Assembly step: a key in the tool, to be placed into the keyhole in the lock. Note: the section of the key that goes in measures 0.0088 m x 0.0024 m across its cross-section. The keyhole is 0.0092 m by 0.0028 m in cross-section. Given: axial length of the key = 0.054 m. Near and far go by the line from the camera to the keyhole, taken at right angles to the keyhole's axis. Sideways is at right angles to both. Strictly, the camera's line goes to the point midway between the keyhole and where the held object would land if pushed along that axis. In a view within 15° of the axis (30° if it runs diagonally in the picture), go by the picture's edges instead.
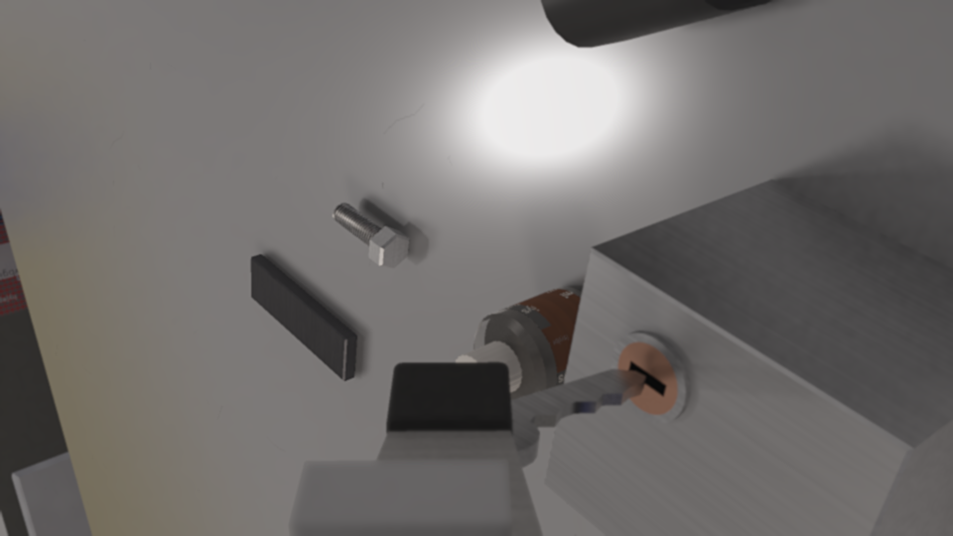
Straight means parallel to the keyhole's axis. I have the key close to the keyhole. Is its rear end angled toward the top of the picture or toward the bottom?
Top

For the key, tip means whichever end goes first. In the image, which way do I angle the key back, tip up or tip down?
Tip up

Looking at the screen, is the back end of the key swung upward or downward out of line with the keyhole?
upward

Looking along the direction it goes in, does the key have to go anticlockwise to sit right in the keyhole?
No

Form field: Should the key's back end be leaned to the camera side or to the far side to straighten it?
The back end should be leaned 5° to the far side.

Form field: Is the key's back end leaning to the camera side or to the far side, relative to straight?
The back end leans 5° to the camera side.

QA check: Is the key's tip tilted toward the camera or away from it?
The tip is tilted 5° away from the camera.
